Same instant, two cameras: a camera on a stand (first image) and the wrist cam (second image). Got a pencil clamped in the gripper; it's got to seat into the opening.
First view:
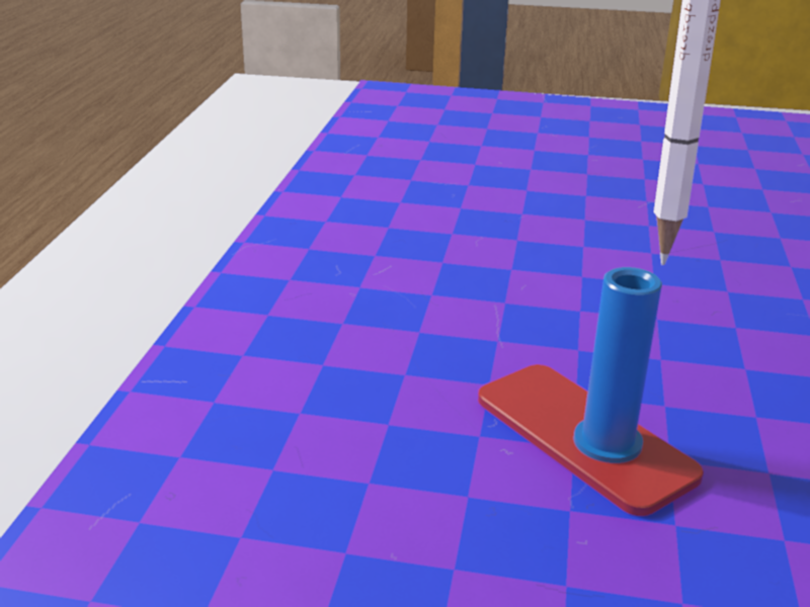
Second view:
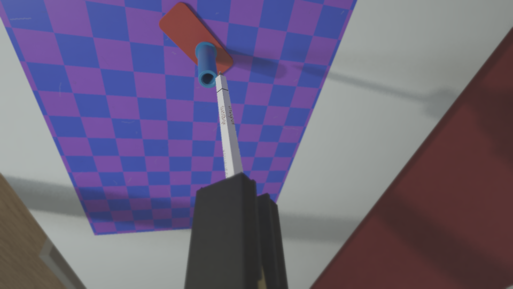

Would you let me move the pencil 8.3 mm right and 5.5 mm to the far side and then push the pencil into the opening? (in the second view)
Not yet. That move goes the wrong way. Tilt the pencil's tail end 2° to the far side, pivoting on its leading end. Shift the pencil 8.3 mm left and 5.5 mm to the far side. Then slide it straight in.
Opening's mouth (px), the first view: (633, 279)
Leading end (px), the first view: (663, 264)
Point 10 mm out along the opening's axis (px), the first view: (639, 241)
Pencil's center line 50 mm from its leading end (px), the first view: (693, 54)
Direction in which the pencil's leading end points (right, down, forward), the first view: [-0.01, 0.89, 0.45]
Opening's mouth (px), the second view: (208, 79)
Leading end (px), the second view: (219, 71)
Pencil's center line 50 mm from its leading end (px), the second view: (225, 111)
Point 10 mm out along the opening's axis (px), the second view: (209, 86)
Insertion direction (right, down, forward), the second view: [-0.19, -0.66, 0.73]
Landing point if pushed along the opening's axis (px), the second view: (219, 71)
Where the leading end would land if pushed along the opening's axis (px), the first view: (662, 269)
